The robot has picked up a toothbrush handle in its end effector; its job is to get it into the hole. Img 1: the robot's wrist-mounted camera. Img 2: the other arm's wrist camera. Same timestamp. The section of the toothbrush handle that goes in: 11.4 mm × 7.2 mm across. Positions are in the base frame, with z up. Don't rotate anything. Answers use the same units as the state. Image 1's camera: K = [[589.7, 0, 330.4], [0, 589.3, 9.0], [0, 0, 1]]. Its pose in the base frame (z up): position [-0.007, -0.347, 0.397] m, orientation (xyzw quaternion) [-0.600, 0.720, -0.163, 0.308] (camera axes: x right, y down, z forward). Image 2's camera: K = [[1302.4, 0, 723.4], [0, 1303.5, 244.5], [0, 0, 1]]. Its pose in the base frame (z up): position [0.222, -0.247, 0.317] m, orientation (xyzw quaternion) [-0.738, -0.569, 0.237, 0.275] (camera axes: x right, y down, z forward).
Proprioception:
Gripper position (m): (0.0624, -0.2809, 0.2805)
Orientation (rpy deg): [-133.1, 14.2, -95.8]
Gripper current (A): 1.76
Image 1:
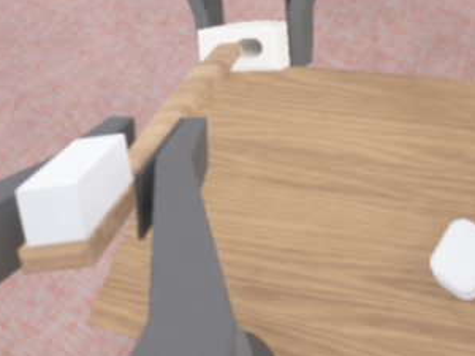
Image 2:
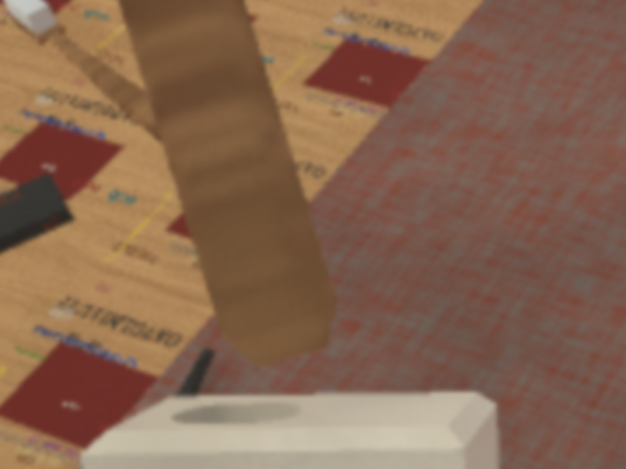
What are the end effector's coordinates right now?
(0.0624, -0.2809, 0.2805)
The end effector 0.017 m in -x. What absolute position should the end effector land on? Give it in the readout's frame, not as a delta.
(0.0454, -0.2809, 0.2805)
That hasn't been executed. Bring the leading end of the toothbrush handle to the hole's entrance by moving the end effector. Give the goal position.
(0.0642, -0.2873, 0.2761)
